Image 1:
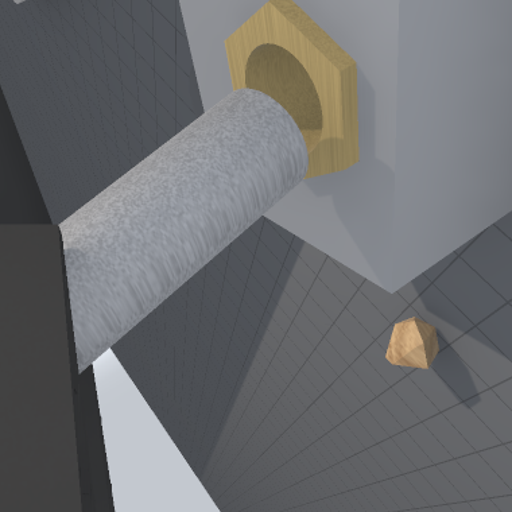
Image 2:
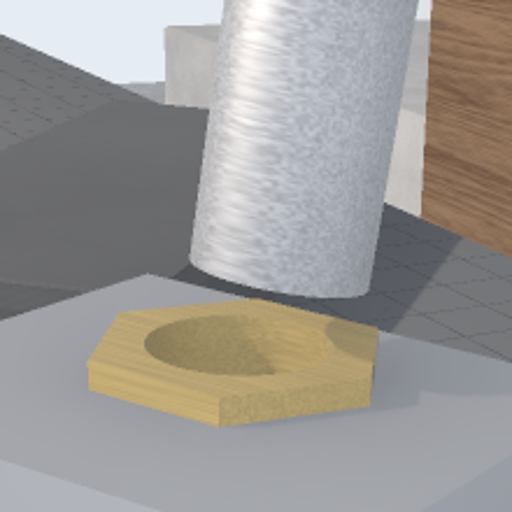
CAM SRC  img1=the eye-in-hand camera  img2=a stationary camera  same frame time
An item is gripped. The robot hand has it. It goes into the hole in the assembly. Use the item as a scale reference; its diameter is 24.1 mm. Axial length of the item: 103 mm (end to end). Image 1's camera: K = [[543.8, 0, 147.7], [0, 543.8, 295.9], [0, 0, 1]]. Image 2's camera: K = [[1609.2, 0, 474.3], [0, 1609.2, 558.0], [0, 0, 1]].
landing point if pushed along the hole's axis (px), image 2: (279, 340)
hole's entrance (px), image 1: (281, 102)
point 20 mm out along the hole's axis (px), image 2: (240, 196)
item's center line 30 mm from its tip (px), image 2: (315, 43)
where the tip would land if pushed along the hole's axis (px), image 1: (297, 120)

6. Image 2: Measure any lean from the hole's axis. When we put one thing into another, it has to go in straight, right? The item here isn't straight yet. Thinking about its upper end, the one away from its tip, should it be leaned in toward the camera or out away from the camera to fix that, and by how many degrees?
In toward the camera, 4.5 degrees.
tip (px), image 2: (279, 273)
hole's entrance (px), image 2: (239, 343)
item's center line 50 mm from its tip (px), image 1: (84, 285)
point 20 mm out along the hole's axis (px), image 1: (207, 144)
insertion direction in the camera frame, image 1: [0.83, -0.52, 0.20]

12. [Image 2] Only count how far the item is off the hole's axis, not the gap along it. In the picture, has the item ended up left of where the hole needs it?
No

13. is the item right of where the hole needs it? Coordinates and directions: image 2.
yes

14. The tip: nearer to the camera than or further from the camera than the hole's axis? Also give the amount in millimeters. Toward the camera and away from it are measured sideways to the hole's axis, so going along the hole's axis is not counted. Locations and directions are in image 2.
further, 1.9 mm

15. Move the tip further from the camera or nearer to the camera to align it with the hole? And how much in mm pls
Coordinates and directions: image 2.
nearer, 1.9 mm
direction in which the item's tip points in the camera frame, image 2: [-0.19, 0.92, 0.34]
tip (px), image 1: (263, 140)

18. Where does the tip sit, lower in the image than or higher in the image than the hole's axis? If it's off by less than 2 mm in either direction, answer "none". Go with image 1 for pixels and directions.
lower

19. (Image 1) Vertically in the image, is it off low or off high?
Low

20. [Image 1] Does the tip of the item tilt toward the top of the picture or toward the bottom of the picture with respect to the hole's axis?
up

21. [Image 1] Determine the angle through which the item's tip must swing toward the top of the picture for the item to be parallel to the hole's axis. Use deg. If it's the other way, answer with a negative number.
-7.6
